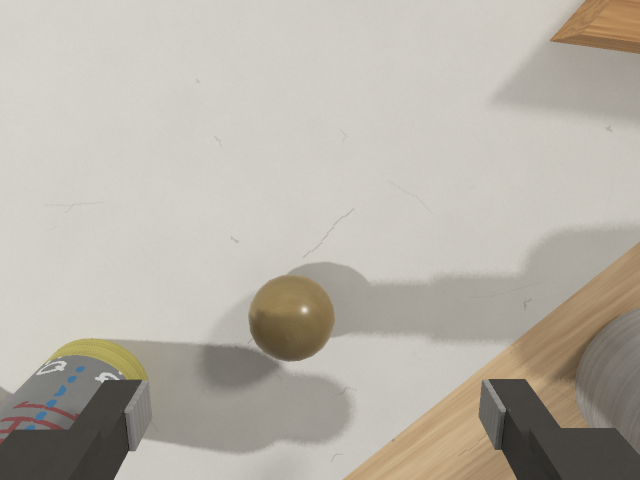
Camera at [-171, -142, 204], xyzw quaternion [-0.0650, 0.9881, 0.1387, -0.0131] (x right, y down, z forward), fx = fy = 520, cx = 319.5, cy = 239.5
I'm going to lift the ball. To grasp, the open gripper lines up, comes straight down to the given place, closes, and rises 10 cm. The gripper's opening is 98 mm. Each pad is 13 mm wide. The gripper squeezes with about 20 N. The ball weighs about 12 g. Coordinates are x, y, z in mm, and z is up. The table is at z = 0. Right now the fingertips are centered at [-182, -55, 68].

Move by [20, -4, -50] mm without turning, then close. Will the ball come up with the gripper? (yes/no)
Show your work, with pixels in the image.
Open fingertips: [139, 310] and [393, 310]
Their height above the table: 19 mm
Way in: clear.
The fingers overlap it by 15 mm from their tips.
Width at the pads: 32 mm
Once gripped, the pads press on it about 10° from head-on.
Weight: about 12 g
Center of mass: [291, 317], 4 mm horizontally from the middle of where it's gripped
The pads can hold that.
Answer: yes

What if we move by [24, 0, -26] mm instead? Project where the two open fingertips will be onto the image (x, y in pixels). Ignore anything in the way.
[103, 347] and [388, 346]

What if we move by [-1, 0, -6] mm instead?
[160, 387] and [476, 386]

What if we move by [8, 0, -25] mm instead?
[148, 353] and [433, 353]

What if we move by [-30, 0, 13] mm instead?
[245, 437] and [598, 435]

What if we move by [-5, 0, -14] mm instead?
[180, 376] and [483, 375]

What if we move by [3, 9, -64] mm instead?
[189, 329] and [422, 329]

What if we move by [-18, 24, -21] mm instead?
[217, 428] and [496, 427]

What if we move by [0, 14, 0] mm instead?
[149, 437] and [470, 436]
